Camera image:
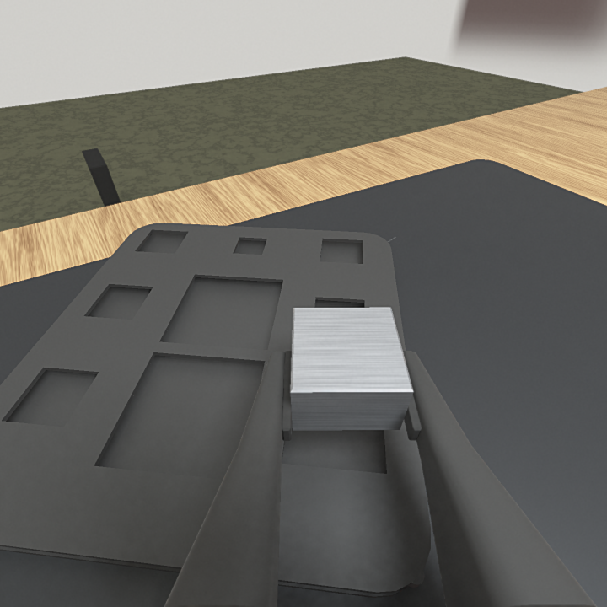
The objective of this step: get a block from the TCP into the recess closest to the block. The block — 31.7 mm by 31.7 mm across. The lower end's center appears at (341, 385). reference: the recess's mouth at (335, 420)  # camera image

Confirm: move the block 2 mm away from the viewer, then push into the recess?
Not yet. That move goes the wrong way. Twist the block 6° clockwise, as seen from its top. Shift the block 2 mm toward the viewer. Then push it straight in.
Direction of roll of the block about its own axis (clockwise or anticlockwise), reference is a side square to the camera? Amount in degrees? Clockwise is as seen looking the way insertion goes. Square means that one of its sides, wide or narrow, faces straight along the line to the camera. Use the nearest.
10° anticlockwise
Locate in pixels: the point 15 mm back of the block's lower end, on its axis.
(345, 356)
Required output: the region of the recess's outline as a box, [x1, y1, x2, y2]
[281, 377, 387, 473]
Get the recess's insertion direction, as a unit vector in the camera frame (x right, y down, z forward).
[0.01, 0.74, 0.68]
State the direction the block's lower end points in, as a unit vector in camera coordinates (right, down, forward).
[0.01, 0.74, 0.68]
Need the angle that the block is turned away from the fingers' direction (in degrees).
90
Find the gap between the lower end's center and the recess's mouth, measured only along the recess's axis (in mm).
20
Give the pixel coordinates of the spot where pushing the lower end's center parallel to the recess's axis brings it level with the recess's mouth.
(338, 416)
